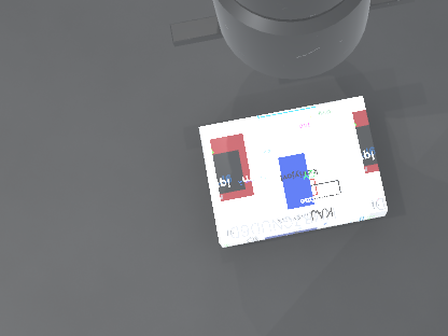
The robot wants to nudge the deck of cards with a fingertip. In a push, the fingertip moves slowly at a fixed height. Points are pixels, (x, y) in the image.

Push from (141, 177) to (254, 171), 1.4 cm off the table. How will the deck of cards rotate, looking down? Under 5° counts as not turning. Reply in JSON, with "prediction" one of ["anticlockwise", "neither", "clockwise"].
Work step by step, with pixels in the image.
In the image, it goes mostly right.
The center of mass is at (292, 171).
The push's line passes through the center of mass.
Pushing right, through the center of mass, slides it with almost no turn.
Answer: {"prediction": "neither"}
